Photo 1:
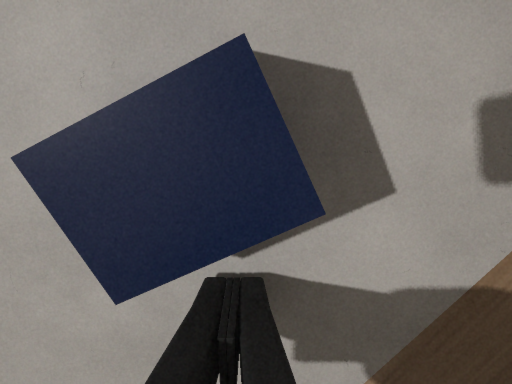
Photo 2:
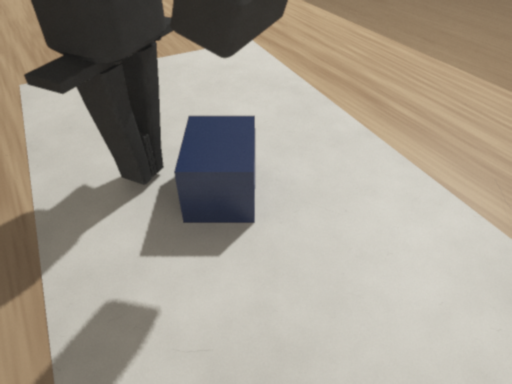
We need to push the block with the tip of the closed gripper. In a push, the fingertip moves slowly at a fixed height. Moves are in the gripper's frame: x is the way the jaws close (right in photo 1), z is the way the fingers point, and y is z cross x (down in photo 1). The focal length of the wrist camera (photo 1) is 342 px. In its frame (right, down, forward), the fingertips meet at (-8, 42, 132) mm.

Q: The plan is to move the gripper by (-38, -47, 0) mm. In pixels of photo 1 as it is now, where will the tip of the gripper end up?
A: (121, 185)

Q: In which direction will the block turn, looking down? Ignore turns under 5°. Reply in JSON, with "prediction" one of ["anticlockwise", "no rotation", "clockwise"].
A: {"prediction": "clockwise"}
